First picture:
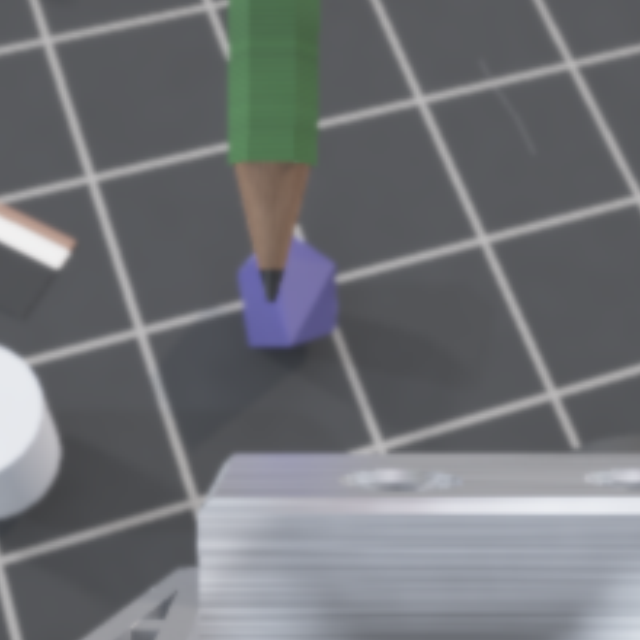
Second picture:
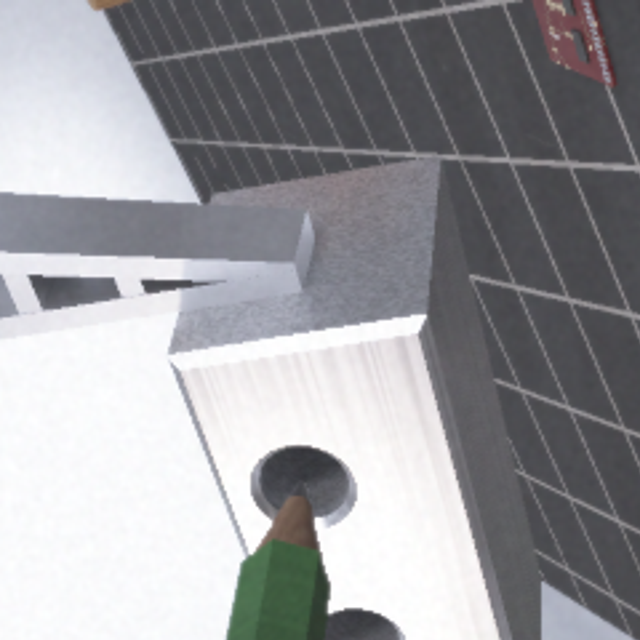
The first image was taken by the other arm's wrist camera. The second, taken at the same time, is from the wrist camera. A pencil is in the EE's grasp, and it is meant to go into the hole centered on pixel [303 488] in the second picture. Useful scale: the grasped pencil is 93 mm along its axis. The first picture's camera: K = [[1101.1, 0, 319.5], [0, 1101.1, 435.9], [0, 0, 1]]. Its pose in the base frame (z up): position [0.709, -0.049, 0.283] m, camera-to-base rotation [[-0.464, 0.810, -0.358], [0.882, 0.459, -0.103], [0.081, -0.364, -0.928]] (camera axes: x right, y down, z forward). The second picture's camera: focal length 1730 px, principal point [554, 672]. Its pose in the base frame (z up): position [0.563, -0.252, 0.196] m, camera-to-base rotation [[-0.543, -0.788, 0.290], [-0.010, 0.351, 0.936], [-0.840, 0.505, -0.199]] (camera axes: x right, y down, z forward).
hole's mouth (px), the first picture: [400, 480]
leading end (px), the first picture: [271, 303]
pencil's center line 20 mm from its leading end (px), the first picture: [273, 124]
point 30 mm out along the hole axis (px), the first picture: [403, 208]
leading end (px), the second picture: [301, 485]
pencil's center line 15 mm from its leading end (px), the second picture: [287, 570]
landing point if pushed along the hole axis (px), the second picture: [317, 387]
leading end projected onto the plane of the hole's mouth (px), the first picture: [272, 471]
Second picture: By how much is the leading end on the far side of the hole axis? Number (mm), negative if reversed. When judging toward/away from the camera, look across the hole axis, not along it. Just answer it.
-15.8
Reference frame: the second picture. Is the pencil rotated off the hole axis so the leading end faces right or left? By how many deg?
0°
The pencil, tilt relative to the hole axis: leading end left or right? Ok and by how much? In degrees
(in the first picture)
1° left
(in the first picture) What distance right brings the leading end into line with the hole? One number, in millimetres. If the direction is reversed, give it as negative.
14.8
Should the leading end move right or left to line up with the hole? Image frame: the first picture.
right
